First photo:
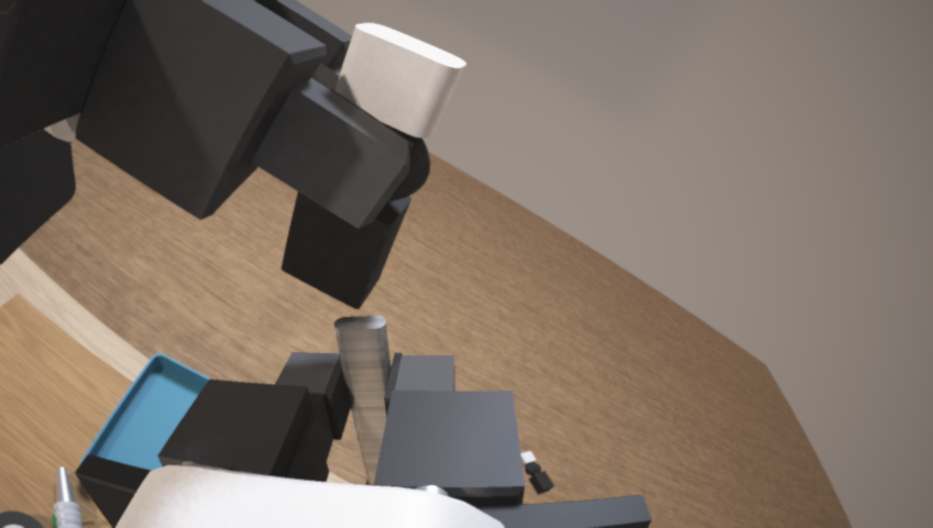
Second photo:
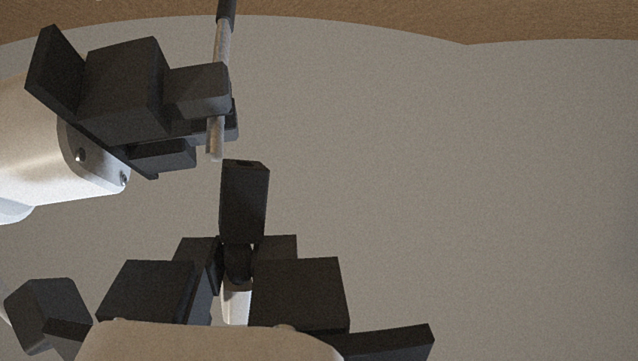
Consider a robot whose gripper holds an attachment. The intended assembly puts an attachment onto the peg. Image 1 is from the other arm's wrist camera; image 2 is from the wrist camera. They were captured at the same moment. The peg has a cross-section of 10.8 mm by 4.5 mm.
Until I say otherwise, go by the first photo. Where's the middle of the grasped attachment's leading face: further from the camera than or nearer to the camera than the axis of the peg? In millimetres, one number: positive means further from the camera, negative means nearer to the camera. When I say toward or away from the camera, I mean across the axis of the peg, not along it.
13
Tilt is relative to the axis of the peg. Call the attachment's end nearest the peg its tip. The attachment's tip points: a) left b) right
a
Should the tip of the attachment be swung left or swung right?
It should be swung right.
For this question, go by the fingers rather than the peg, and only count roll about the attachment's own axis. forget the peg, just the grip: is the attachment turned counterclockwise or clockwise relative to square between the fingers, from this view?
clockwise
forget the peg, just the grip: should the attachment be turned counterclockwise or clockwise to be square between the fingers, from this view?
counterclockwise
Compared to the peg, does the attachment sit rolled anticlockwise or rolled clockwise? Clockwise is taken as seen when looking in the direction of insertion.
Clockwise
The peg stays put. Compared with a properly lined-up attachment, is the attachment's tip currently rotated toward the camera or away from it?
The tip is rotated 14° away from the camera.
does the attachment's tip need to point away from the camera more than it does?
no
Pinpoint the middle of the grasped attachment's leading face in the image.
(331, 274)
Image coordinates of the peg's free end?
(359, 322)
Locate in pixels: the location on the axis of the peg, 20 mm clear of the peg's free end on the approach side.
(348, 232)
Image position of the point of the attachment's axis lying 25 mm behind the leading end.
(361, 178)
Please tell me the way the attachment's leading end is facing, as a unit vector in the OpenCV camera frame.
[-0.39, 0.73, 0.56]
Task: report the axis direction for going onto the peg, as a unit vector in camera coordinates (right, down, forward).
[-0.01, 0.87, 0.50]
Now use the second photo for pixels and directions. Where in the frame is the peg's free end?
(214, 157)
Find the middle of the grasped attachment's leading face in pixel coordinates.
(244, 163)
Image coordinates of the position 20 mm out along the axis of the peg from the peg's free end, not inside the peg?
(213, 216)
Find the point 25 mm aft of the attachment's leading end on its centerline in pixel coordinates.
(238, 239)
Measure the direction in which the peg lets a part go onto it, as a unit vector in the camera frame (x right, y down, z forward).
[-0.05, -0.98, 0.20]
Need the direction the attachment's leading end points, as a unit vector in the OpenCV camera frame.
[0.13, -0.98, -0.17]
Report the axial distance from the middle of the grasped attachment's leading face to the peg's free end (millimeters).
5 mm
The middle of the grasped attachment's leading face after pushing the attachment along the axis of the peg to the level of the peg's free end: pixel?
(244, 149)
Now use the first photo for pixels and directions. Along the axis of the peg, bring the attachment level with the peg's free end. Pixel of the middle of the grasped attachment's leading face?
(333, 292)
